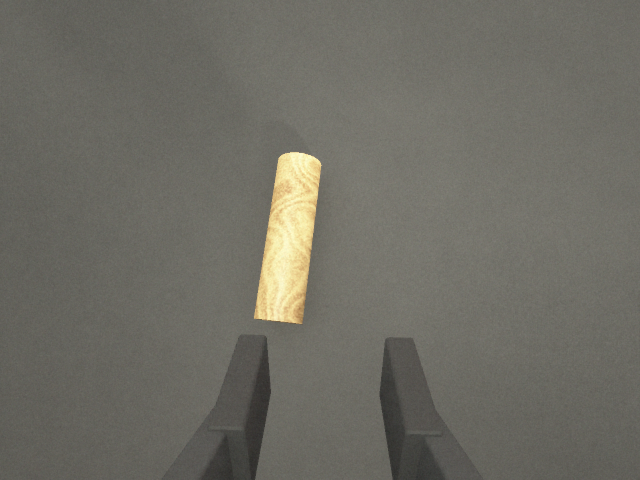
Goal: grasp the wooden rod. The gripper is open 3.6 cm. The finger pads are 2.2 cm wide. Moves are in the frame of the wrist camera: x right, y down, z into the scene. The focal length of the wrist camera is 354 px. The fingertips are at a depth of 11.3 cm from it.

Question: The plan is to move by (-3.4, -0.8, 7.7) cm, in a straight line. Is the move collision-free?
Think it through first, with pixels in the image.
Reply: Path of the gripper's tip: (325, 366) to (259, 301)
Height above the table: 11.6 cm to 4.4 cm
Nothing is in the way.
Answer: Yes.
